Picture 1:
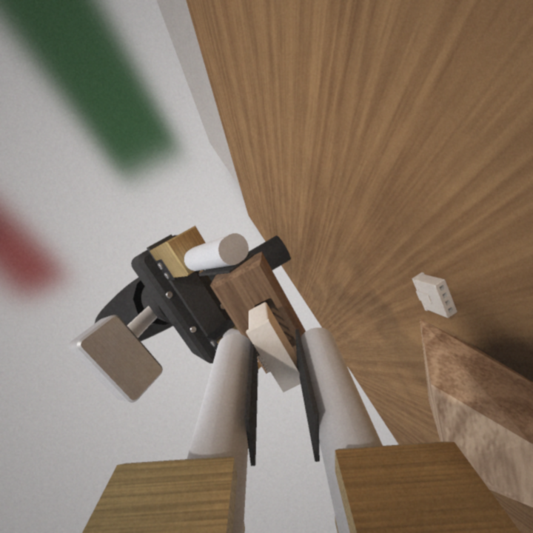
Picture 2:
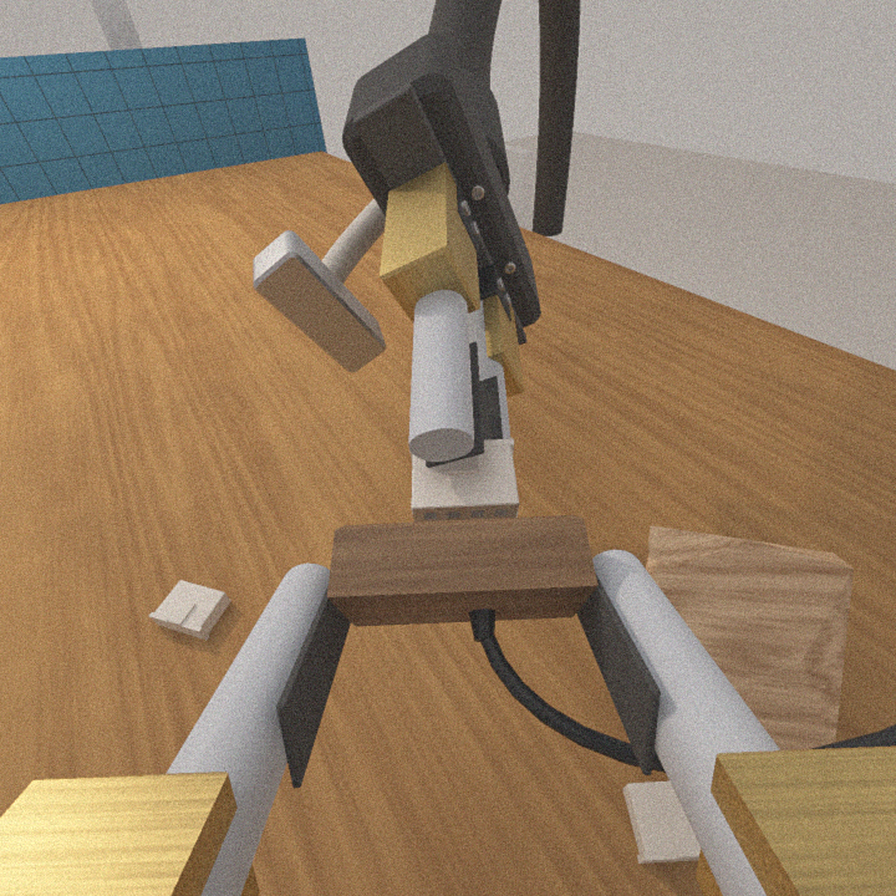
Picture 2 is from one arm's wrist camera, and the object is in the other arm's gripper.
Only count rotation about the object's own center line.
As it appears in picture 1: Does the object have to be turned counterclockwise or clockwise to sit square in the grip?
Clockwise
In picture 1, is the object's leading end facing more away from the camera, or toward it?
Away
